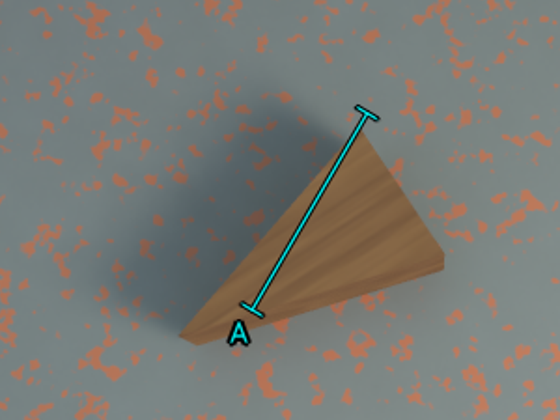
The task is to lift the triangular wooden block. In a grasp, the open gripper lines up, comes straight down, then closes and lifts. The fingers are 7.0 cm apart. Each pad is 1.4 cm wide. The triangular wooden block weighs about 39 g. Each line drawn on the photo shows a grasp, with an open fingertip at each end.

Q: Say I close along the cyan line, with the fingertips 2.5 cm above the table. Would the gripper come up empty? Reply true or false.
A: true
